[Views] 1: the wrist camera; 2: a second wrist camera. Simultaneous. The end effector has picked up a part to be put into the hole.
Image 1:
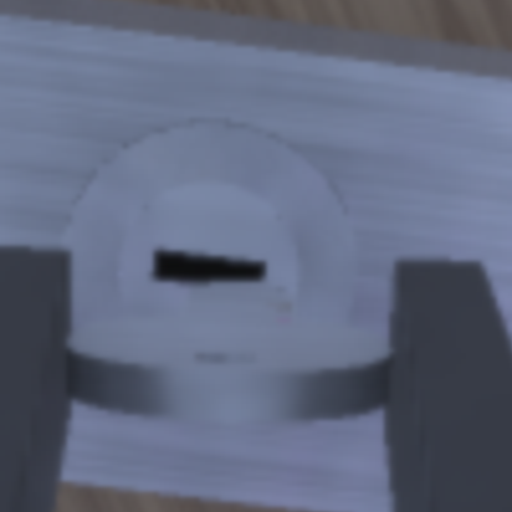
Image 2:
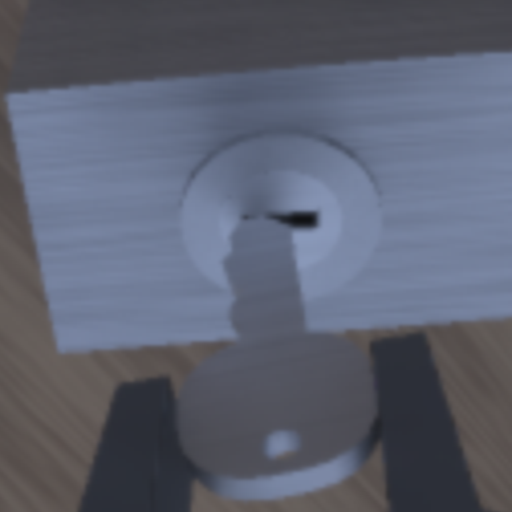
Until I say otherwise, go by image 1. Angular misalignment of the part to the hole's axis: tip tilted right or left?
Right

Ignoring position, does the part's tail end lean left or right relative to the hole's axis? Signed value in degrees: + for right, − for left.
-4

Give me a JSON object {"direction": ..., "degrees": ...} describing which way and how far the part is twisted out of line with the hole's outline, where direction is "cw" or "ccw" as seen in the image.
{"direction": "ccw", "degrees": 6}

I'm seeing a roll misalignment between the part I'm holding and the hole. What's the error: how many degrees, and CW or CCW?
6° CCW

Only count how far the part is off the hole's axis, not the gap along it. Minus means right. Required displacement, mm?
3.1 mm

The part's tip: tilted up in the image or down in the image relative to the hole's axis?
Down

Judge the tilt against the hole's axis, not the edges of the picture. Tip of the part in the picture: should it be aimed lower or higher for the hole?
higher

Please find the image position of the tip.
(247, 294)

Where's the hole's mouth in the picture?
(209, 270)

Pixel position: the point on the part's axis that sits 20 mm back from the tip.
(237, 334)

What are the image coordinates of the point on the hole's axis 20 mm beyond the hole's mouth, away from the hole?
(210, 325)

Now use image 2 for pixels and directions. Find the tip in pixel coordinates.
(253, 224)

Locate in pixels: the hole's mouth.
(281, 221)

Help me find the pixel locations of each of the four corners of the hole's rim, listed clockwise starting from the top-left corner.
(242, 216), (318, 209), (320, 227), (244, 234)

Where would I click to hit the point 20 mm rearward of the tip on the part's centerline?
(268, 334)

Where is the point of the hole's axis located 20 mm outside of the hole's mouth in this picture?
(284, 322)

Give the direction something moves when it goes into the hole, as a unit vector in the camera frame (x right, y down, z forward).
[-0.02, -0.64, 0.77]

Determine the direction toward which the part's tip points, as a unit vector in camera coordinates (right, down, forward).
[-0.09, -0.67, 0.73]

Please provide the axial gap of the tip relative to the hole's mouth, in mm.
1.9

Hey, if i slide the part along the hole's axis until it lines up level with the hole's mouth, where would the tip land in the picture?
(252, 216)

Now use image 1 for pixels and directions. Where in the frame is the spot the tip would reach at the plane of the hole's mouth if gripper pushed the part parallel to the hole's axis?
(247, 289)

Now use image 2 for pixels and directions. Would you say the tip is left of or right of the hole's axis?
Left
